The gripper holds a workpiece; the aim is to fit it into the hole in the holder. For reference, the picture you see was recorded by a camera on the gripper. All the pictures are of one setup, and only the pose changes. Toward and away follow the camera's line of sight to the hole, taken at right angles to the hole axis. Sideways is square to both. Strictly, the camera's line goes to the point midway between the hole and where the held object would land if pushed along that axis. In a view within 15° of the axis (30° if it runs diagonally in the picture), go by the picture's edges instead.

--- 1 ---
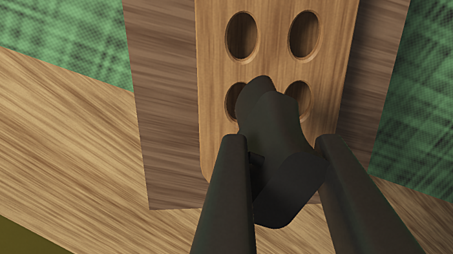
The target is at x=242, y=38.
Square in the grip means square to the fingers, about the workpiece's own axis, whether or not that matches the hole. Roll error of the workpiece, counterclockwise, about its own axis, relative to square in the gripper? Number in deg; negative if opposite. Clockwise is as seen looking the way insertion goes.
-28

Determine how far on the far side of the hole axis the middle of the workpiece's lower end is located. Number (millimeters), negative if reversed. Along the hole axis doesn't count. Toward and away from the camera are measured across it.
+4

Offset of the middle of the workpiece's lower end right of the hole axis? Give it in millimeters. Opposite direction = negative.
-1

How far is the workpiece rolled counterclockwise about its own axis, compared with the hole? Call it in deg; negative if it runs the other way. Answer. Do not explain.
-28
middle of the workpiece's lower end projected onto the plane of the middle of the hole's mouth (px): x=242, y=52

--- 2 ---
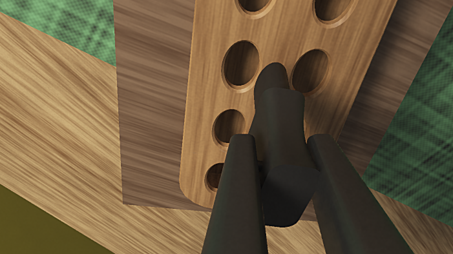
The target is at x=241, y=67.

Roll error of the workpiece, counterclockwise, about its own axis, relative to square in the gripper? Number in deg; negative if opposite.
-11

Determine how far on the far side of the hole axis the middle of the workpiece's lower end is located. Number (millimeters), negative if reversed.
-2

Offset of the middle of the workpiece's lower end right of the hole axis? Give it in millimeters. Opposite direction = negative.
+7

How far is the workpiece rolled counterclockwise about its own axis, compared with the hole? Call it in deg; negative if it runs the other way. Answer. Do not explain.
-4
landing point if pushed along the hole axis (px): x=266, y=60

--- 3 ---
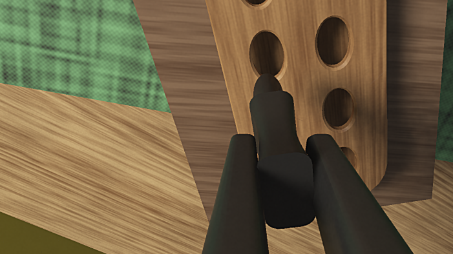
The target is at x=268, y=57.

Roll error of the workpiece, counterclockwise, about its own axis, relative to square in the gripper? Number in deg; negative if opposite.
+10

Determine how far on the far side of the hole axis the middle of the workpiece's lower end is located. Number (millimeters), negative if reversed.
+1

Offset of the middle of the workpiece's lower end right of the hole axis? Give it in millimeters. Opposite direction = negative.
-2

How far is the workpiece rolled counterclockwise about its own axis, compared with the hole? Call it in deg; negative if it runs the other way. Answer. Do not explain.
-2
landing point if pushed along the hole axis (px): x=261, y=61

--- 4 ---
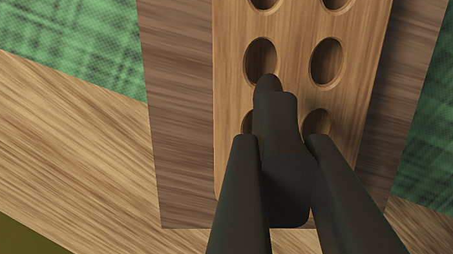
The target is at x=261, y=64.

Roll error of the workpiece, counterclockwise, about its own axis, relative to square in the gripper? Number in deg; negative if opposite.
0

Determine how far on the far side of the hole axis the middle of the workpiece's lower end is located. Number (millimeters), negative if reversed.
0

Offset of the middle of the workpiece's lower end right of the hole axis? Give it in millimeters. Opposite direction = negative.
0

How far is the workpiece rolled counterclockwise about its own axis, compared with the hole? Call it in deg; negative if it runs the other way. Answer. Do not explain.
0
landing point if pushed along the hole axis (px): x=261, y=64

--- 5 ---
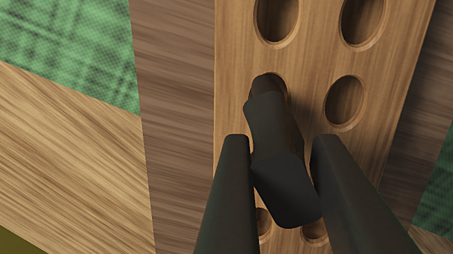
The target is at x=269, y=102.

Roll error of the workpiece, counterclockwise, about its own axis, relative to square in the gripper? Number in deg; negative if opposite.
+25

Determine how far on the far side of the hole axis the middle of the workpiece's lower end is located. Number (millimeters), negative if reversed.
-2

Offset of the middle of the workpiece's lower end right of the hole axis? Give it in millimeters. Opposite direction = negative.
0

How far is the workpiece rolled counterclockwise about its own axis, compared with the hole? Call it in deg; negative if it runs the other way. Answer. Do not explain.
+26
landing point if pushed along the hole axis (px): x=268, y=95

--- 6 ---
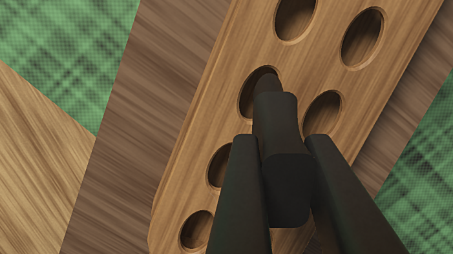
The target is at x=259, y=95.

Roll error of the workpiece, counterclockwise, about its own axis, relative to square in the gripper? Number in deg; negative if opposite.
0

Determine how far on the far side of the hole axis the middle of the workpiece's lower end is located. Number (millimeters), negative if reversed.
-1

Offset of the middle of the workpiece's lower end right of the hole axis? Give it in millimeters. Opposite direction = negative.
+2

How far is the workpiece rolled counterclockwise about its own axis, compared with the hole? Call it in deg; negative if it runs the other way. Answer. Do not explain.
+22
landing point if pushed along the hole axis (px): x=264, y=90

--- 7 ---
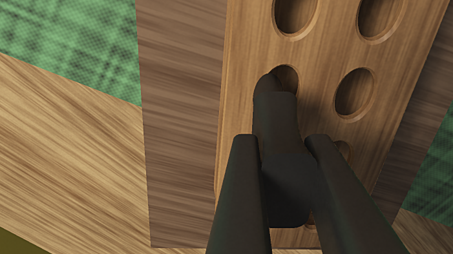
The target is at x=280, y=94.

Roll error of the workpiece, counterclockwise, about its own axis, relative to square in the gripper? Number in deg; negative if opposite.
0

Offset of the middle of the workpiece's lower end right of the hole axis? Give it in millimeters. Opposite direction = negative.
-3

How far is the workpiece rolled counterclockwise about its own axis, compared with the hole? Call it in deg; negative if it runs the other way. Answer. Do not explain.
+3
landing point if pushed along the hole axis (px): x=267, y=95

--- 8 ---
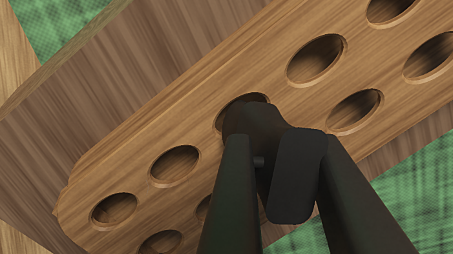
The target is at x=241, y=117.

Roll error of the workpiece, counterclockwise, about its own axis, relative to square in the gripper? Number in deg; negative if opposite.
-10

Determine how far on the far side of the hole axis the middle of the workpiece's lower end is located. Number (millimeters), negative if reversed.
+1

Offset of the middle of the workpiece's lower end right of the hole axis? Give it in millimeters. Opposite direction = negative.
-2

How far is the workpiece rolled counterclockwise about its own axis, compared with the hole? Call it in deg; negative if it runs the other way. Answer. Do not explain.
+38
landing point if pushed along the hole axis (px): x=234, y=122
